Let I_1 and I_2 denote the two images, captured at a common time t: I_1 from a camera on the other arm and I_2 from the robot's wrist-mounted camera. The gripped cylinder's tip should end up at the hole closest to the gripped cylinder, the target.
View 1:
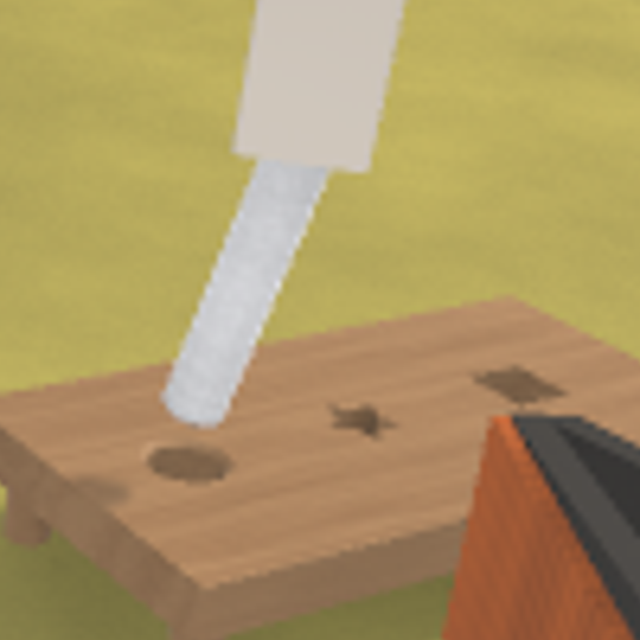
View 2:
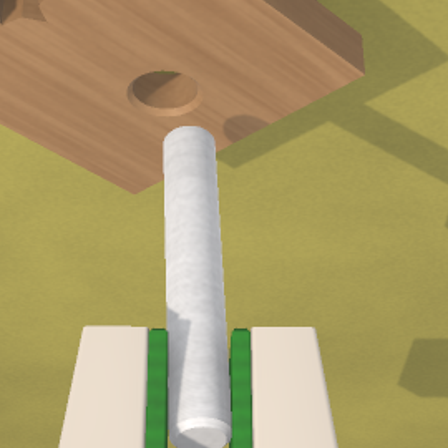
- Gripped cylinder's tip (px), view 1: [190, 412]
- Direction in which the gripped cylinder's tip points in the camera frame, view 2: [-0.06, -0.70, 0.71]
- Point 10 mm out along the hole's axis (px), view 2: [163, 163]
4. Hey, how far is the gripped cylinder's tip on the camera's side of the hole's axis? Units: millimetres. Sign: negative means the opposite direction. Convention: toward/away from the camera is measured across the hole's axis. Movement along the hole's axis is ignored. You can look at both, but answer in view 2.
-0.2
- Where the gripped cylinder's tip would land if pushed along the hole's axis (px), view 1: [180, 472]
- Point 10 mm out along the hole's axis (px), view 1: [202, 367]
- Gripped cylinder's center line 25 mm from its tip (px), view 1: [289, 176]
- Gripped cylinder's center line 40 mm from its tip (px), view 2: [200, 434]
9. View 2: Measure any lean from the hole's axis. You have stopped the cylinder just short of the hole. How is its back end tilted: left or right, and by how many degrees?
Right, 2°
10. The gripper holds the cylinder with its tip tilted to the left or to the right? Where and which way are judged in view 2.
The tip is tilted to the left.
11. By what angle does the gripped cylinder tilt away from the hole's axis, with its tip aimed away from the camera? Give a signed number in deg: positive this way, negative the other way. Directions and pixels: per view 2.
11
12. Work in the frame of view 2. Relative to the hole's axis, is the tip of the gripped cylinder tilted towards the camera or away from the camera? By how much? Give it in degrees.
Away, 11°
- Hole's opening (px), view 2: [165, 94]
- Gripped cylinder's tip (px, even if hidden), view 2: [189, 140]
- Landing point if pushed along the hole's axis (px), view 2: [189, 95]
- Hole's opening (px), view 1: [186, 459]
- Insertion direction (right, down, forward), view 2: [-0.02, -0.83, 0.56]
